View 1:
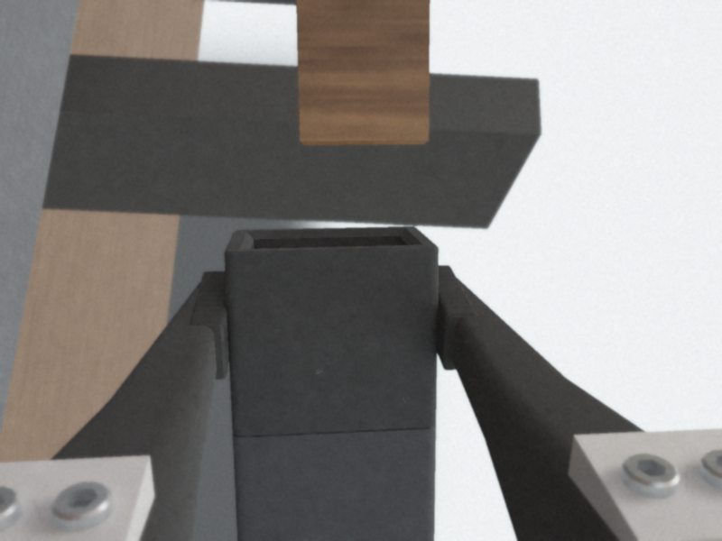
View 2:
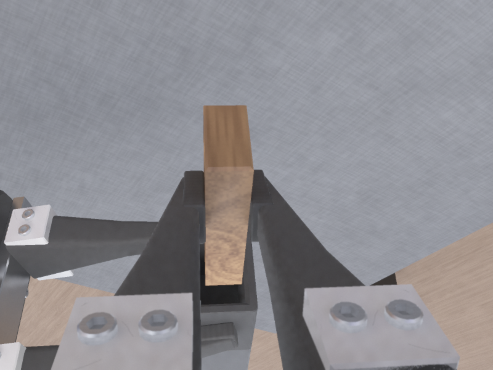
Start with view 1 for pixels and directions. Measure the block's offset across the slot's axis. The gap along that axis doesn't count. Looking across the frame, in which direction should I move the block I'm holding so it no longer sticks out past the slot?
To the left.
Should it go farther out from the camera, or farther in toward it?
Farther in toward the camera, 1 mm.
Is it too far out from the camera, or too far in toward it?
Too far out from the camera, 1 mm.
